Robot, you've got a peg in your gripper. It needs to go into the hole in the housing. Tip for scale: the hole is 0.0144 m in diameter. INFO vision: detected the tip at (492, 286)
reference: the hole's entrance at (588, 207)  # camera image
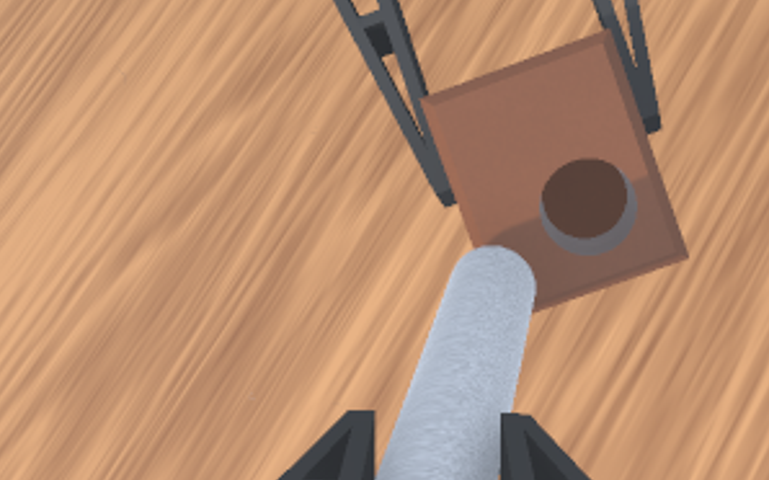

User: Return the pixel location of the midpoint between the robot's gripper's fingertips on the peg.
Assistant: (437, 446)
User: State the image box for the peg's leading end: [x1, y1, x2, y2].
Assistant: [449, 246, 535, 326]
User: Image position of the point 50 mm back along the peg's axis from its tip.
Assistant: (451, 430)
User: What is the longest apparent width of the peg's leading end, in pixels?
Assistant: 86 px
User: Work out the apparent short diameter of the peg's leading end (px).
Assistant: 80 px
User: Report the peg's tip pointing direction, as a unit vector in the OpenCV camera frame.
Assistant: [0.11, -0.35, 0.93]
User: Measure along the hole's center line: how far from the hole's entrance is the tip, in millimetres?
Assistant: Can't tell exactly when looking along the axis: probably 0 to 18 mm. A side view would help.
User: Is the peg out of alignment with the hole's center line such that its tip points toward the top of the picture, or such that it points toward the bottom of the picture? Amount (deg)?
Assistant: Up, 13°
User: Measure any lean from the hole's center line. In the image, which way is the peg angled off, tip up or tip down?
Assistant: Tip up
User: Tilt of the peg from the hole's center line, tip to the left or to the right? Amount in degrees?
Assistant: Right, 3°
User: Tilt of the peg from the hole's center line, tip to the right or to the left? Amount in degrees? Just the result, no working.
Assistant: Right, 3°
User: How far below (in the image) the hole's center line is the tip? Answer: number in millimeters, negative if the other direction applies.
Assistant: 12
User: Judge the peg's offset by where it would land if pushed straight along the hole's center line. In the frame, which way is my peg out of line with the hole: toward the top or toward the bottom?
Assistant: bottom
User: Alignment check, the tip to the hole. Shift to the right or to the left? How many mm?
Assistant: Right, 14 mm
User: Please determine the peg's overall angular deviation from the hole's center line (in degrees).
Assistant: 13°
